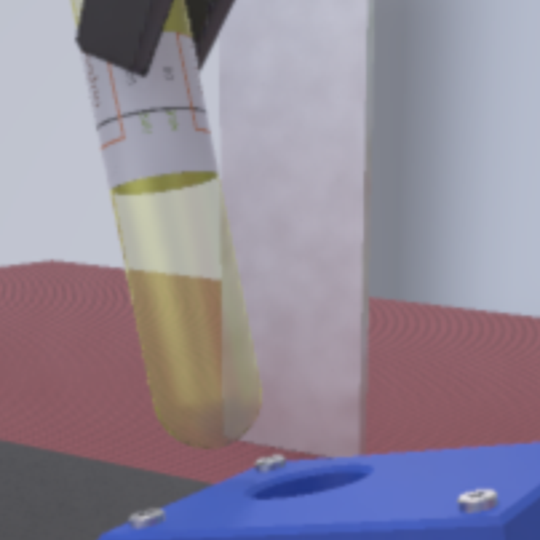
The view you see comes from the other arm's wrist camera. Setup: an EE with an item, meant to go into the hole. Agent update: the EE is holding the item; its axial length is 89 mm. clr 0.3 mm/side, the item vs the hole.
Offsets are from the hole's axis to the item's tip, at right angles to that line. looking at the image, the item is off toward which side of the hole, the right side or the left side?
the left side
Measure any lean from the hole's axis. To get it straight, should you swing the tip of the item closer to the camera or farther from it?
farther
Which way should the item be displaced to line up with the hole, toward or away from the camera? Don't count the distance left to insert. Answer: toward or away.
toward
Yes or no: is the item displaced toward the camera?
No
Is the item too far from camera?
Yes
